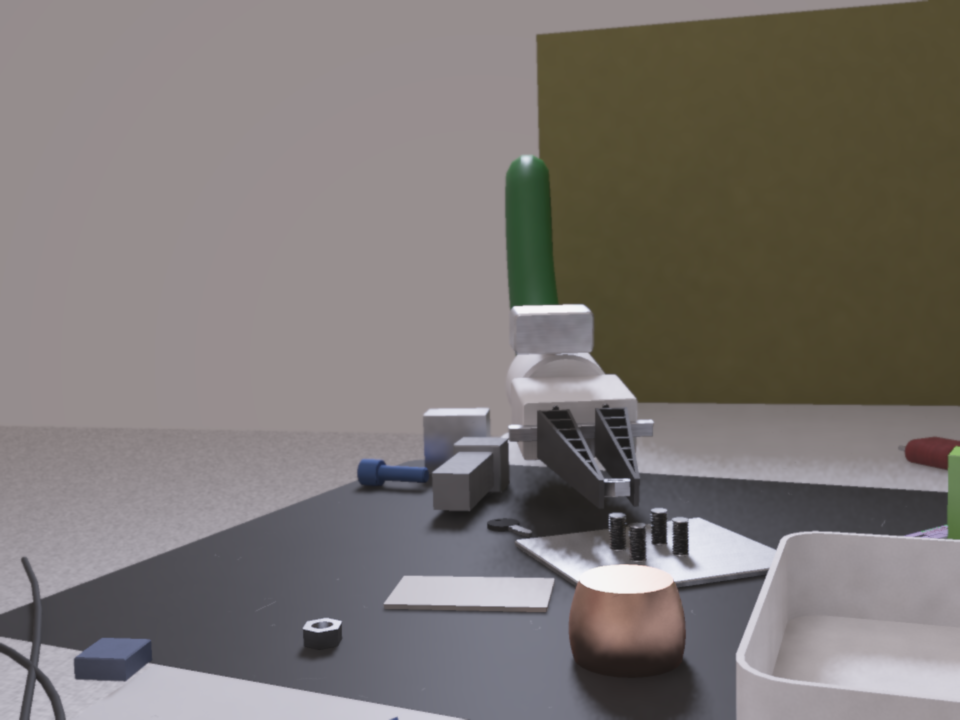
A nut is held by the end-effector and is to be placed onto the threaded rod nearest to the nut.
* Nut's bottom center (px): [616, 495]
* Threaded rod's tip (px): [617, 515]
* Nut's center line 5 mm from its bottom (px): [616, 486]
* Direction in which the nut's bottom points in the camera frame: [0.04, 1.00, -0.02]
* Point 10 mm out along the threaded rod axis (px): [617, 498]
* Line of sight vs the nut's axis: 84°
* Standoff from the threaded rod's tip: 11.1 mm
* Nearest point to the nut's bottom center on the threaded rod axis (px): [617, 496]
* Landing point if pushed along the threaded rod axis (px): [616, 514]

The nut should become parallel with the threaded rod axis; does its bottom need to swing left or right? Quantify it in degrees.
Left, 1°

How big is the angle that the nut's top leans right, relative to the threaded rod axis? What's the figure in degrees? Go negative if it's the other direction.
-1

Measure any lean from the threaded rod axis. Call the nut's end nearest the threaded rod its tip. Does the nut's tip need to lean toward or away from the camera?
It needs to lean away from the camera.

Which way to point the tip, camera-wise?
Away from the camera.

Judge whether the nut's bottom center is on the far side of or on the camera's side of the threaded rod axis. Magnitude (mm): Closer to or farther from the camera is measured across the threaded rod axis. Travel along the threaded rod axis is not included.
Unclear from this view: somewhere between 4.0 mm to the camera's side and 7.0 mm to the far side. I'd look again from closer, or from another side.
